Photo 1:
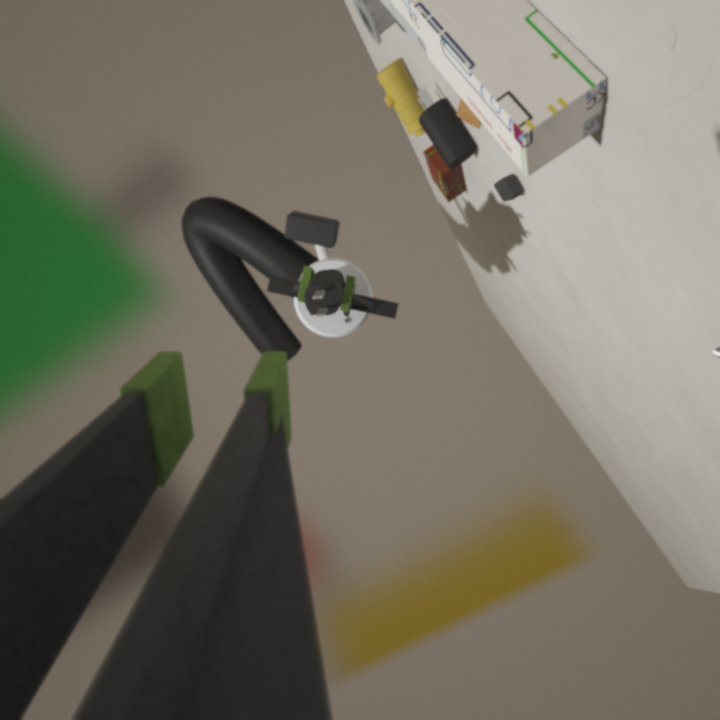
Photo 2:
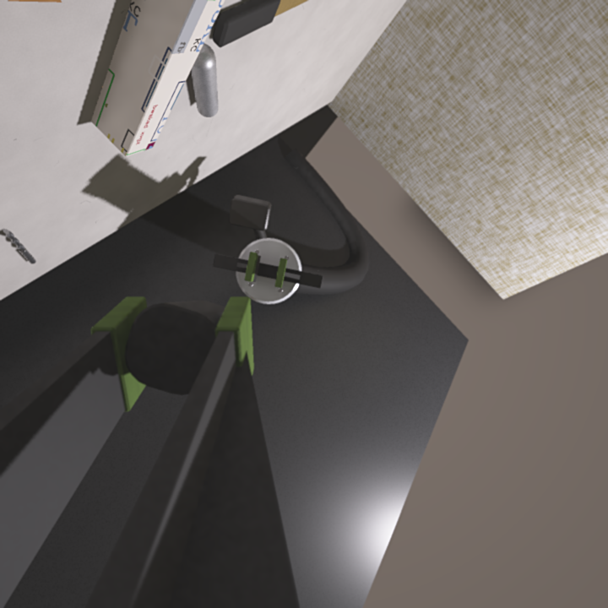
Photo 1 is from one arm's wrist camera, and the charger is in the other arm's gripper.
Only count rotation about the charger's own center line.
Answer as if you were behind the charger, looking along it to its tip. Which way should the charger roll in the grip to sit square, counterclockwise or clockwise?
counterclockwise
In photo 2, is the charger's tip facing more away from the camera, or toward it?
away
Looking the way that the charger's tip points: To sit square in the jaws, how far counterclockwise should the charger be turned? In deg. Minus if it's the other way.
17.3
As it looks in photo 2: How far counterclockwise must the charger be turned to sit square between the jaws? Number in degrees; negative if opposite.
17.3
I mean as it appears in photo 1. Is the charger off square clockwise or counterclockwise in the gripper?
counterclockwise
